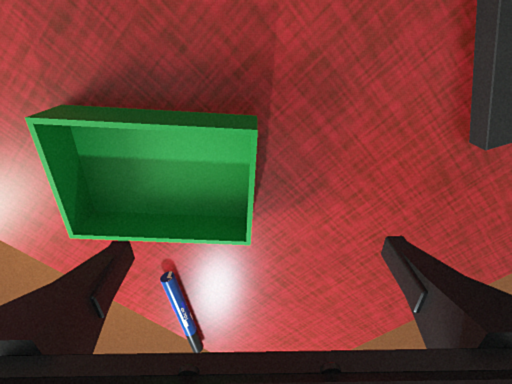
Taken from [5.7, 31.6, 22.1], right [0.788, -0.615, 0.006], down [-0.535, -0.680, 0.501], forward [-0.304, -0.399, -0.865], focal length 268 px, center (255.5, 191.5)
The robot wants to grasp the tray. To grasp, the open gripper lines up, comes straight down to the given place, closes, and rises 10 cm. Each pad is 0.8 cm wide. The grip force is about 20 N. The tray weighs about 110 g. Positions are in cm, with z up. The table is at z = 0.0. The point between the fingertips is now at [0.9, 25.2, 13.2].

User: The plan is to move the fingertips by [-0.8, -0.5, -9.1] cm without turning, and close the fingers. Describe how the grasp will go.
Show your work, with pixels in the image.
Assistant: Open fingertips: [178, 174] and [324, 172]
Their height above the table: 4.2 cm
Way in: clear.
Between the pads: nothing. They close 0.2 cm short of it.
Answer: The fingers miss it, and close on air.
